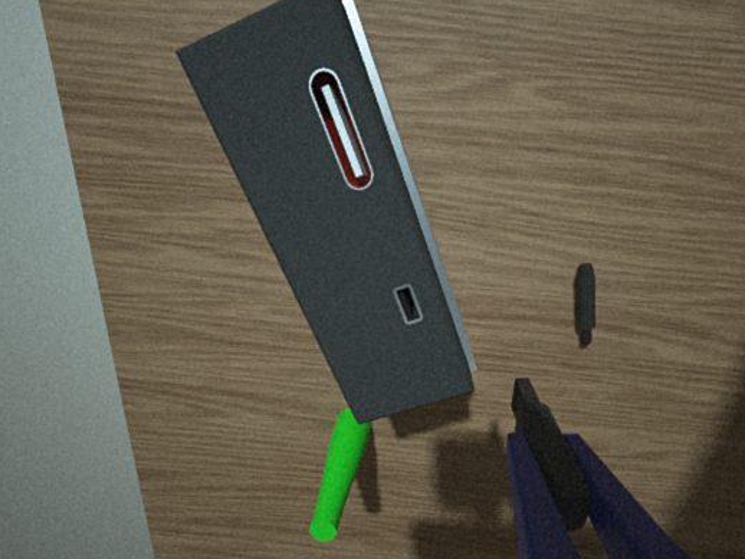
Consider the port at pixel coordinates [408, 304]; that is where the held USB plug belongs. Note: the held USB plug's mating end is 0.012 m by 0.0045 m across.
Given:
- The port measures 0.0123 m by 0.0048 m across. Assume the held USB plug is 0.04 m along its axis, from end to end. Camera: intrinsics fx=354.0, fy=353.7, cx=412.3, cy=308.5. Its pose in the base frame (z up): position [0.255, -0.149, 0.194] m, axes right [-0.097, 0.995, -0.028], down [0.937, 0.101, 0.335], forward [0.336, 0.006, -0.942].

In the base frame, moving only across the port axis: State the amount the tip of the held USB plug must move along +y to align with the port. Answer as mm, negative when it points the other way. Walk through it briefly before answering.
Move right ≈ -29.5 mm, along [-0.34, 0.94, 0.00]
Move to the far side ≈ -32.3 mm, along [0.94, 0.34, 0.00]
y: -29.5 × 0.94 + -32.3 × 0.34 = -38.7 mm
Final answer: -38.7
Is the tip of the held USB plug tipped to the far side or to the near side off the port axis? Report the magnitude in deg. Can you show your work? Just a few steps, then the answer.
Tip at (519, 392)
30 mm back along its center line: (553, 473)
If it were straight, that would be at (551, 460)
The difference has a component of 14.8 px to the far side
At about 3.16 px/mm, that's 14.8 / 3.16 = 4.7 mm
Its rear end leans asin(4.7 / 30) = 9° that way, so its tip points to the near side
Final answer: 9 degrees to the near side
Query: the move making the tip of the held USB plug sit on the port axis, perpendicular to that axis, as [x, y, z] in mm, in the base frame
[-20.2, -38.8, 0.0]
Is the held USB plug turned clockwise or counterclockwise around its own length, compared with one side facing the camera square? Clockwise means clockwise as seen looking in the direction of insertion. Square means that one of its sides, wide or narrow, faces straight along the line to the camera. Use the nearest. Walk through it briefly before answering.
Across its tip, its midline runs from (512, 392) to (526, 392)
Square to the camera, that would run from (512, 394) to (526, 389)
So it's rolled about 24° clockwise
Final answer: clockwise
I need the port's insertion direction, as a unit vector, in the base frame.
[0.00, 0.00, -1.00]
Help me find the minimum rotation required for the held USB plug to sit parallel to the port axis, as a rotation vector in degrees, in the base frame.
[3, -8, 0]
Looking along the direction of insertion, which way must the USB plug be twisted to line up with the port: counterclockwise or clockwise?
counterclockwise
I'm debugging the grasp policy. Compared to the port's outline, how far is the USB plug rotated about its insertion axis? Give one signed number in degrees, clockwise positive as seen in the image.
19°
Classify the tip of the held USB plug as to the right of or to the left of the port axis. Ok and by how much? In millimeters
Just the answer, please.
29.5 mm right
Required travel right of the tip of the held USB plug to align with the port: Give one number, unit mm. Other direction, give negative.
-29.5
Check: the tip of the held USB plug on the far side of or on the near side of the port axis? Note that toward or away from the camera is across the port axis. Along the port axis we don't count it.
far side
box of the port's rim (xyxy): [395, 286, 420, 322]
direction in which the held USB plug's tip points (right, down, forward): [-0.02, -0.47, 0.88]
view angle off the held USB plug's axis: 44 degrees
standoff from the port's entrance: 17.0 mm
